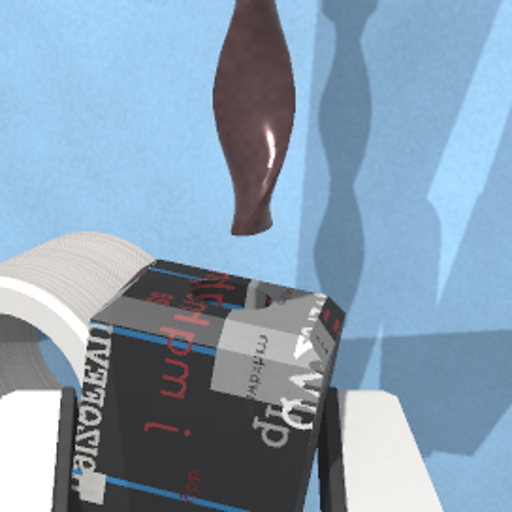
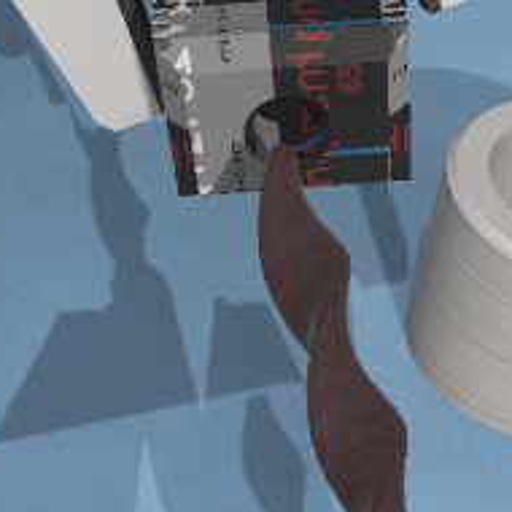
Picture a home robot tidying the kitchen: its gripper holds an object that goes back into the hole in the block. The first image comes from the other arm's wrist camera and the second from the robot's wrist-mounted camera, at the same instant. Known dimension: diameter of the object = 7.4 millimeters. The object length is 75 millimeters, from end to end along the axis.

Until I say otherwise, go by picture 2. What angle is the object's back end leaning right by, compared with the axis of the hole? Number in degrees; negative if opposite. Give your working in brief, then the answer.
Leading end at (279, 176)
30 mm back along its center line: (360, 439)
If it were straight, that would be at (299, 446)
The difference has a component of 61.1 px right
At about 12.95 px/mm, that's 61.1 / 12.95 = 4.7 mm
Its back end leans asin(4.7 / 30) = 9° that way, so its leading end points left
So: 9
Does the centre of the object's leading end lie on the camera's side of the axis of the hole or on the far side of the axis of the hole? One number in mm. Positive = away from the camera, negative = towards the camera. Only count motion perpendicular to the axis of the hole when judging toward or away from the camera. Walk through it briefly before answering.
Picture 2: leading end at (279, 176), hole at (289, 133)
Picture 1: leading end at (251, 227), hole at (230, 294)
Let g be the gap along the axis, d the offset away from picture 2's camera, and s the offset to the right in picture 2
s ≈ -1.2 mm
In picture 2 it looks 3.5 mm out along the axis: 0.65 g + 0.76 d = 3.5
In picture 1 it looks 6.4 mm out along the axis: 0.95 g + 0.31 d + 0.05 s = 6.4
Solving: g = 7.3 mm, d = -1.7 mm
So: -1.7
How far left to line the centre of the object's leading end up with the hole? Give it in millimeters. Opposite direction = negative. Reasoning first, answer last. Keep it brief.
Leading end at (279, 176), hole at (289, 133)
Gap along the axis ≈ 7.3 mm
Pushed straight in, it lands at (274, 119)
Its miss has a component of 13.2 px left
Scale that way ≈ 11.2 px/mm
Offset = 13.2 / 11.2 = 1.2 mm
So: -1.2
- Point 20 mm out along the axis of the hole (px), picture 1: (266, 83)
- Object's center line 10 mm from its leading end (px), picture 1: (253, 116)
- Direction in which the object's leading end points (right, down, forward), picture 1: [0.00, 0.91, 0.41]
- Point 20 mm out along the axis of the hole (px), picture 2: (302, 295)
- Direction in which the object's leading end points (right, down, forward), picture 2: [-0.25, -0.82, 0.51]
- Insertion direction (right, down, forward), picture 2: [-0.10, -0.84, 0.53]
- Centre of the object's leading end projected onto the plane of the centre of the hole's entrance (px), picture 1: (239, 302)
